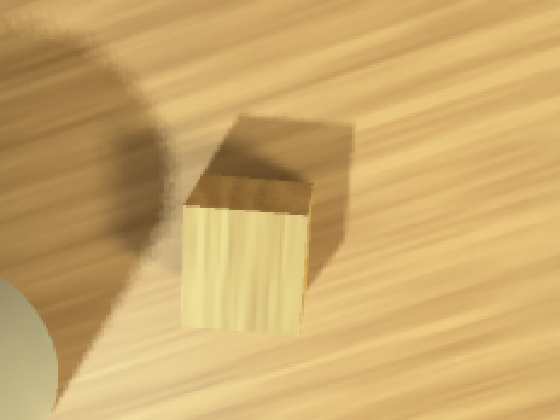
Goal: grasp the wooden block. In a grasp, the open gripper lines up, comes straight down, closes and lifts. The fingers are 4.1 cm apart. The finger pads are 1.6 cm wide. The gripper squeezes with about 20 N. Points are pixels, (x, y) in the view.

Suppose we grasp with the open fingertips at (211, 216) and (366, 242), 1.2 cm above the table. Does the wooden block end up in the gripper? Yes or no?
No
